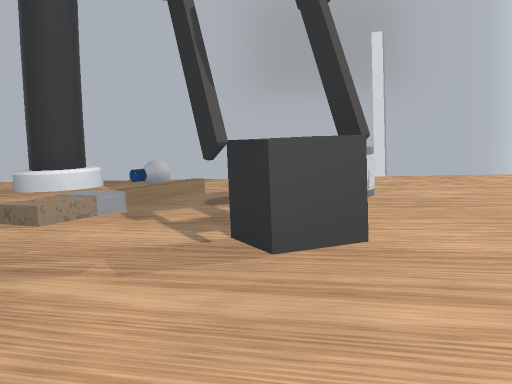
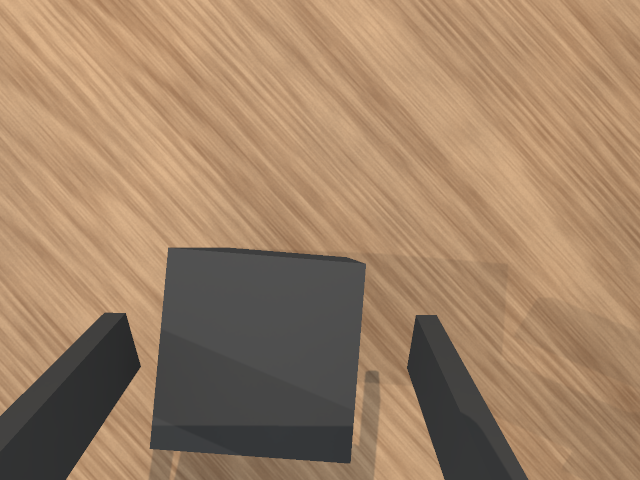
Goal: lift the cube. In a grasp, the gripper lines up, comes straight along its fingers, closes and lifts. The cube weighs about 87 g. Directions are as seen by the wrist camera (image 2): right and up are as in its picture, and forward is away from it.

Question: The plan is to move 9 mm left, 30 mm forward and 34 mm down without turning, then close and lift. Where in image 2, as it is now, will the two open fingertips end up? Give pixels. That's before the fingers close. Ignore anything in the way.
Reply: [162, 411] and [359, 412]

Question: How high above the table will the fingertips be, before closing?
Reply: 10 mm

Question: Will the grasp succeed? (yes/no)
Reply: no
